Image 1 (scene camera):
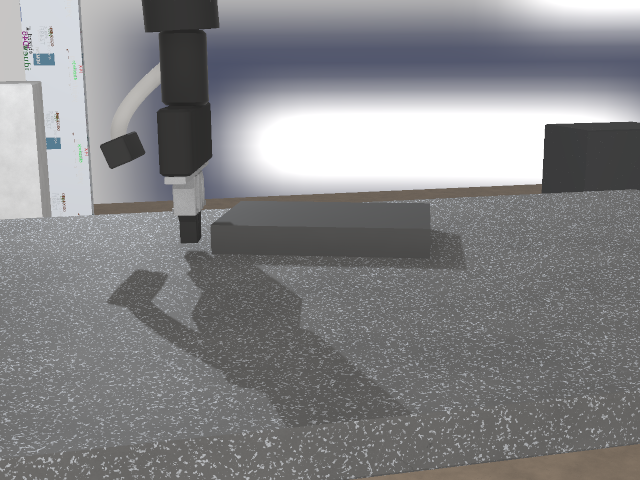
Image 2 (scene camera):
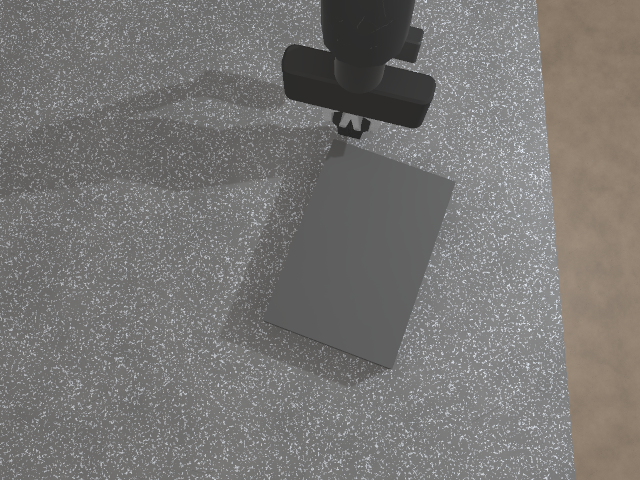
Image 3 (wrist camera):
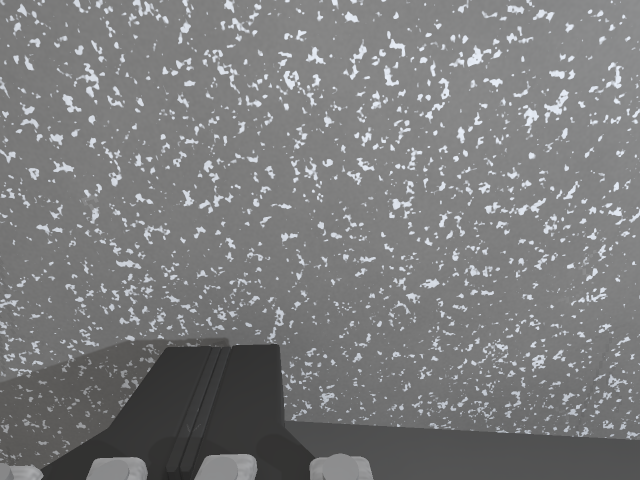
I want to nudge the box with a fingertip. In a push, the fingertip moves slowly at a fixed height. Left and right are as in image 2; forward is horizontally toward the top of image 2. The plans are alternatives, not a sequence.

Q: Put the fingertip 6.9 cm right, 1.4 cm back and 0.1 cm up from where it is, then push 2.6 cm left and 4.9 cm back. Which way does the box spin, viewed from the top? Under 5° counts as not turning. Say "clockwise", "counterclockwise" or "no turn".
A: no turn

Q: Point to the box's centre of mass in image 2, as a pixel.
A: [360, 251]

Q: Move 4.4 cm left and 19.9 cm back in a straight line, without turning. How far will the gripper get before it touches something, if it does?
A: About 1.3 cm
